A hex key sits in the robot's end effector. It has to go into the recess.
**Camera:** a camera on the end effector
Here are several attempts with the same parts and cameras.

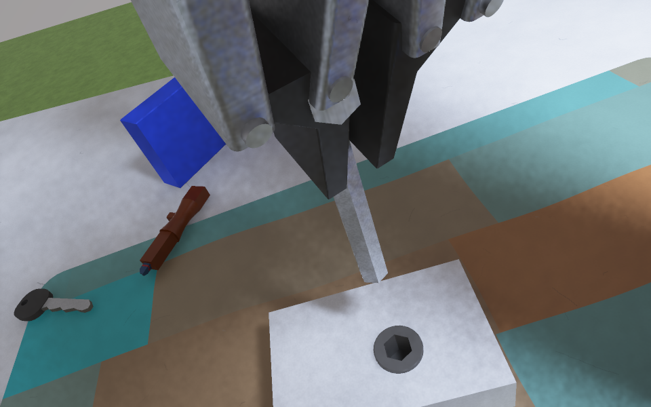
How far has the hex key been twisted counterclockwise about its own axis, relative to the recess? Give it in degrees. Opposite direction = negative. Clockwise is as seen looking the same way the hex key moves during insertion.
+7
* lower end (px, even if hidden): [374, 273]

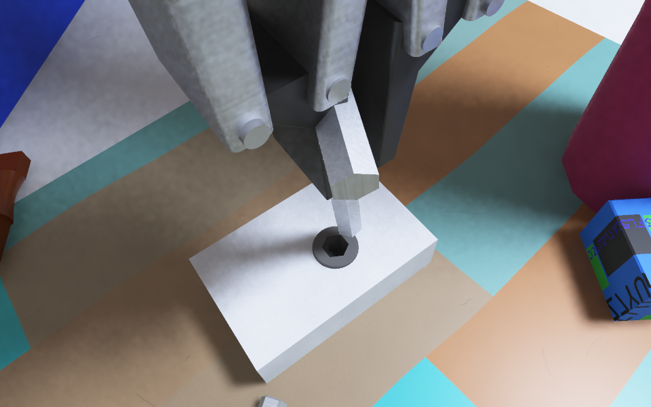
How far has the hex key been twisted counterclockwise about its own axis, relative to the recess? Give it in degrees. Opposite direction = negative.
-24
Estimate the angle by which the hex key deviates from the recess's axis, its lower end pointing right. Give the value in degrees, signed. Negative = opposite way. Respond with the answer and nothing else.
+4
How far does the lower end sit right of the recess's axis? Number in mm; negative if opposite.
+5
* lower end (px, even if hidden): [349, 226]

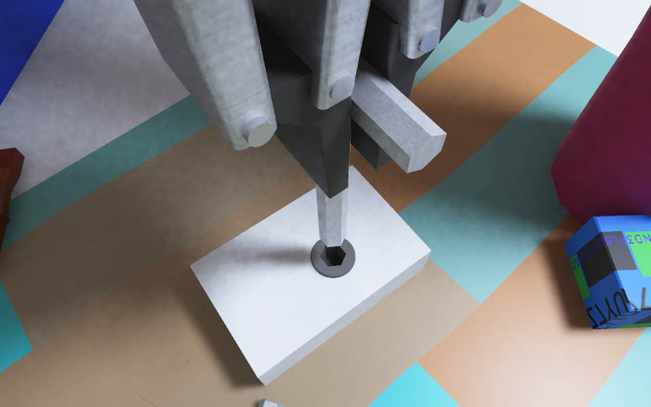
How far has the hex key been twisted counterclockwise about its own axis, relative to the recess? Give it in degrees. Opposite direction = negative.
0
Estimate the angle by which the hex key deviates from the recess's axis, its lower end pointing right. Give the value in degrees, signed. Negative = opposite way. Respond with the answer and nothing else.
0
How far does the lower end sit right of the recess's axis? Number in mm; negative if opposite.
0
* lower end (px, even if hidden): [332, 236]

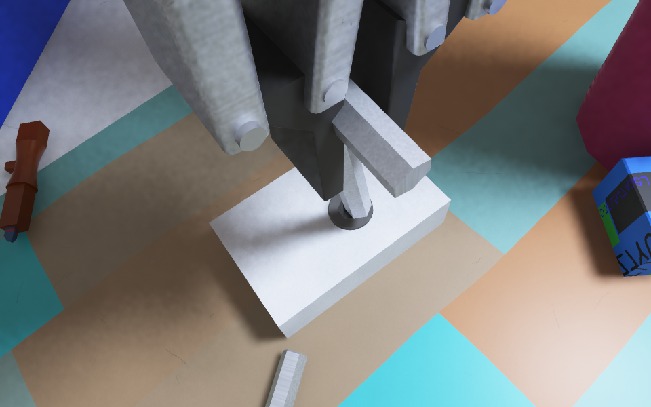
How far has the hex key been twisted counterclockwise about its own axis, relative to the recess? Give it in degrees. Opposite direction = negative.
0
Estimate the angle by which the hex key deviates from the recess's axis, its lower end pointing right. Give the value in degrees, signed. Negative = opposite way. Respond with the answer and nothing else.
+5
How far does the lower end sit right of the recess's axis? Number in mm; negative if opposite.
+3
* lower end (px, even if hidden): [358, 207]

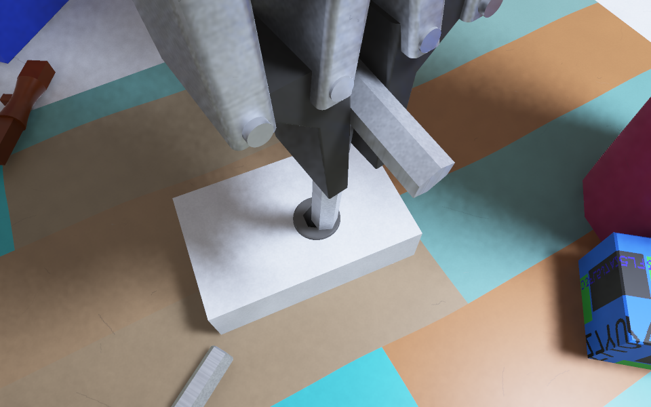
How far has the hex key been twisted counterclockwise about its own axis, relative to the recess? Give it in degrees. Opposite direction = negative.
+13
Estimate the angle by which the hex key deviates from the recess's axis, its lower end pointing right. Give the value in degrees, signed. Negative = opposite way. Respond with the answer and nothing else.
-3
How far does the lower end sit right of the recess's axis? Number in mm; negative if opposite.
+3
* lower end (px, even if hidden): [324, 219]

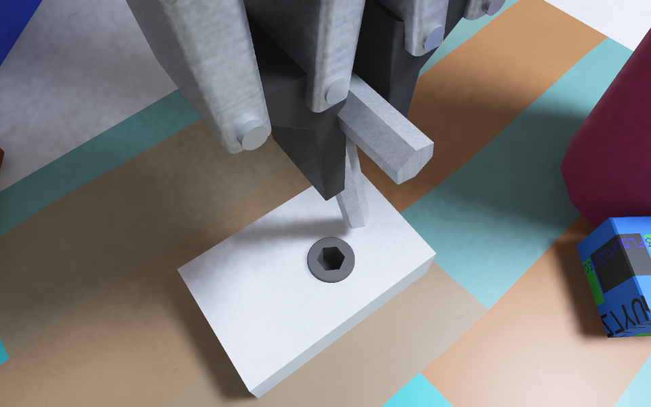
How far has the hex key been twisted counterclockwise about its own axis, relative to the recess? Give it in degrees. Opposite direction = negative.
+2
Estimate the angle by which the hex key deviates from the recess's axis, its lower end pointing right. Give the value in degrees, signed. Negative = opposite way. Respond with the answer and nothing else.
+8
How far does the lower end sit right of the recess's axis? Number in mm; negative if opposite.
+8
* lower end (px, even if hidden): [356, 217]

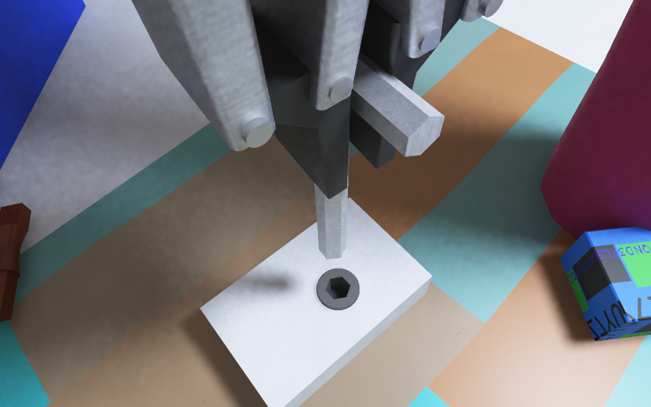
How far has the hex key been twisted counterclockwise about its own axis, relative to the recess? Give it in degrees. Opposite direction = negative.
-4
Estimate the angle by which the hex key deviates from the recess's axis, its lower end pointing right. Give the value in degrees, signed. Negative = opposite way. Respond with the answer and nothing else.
-2
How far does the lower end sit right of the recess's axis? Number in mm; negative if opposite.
-1
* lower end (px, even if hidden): [332, 249]
